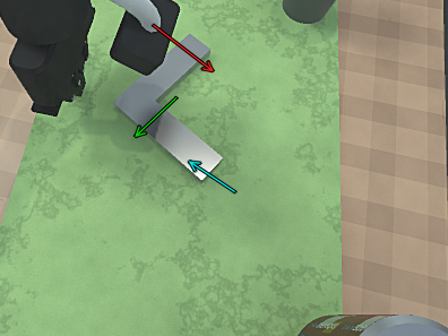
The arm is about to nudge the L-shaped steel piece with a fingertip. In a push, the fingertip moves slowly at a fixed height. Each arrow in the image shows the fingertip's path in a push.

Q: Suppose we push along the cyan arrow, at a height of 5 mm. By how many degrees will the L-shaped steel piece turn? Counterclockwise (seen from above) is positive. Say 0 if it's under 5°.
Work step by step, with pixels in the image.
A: The push goes from [235, 191] to [190, 161].
In the image, it goes mostly left.
The center of mass is at [169, 104].
The push's line passes below the center of mass.
Pushing left, below the center of mass, turns it clockwise.
Answer: -8
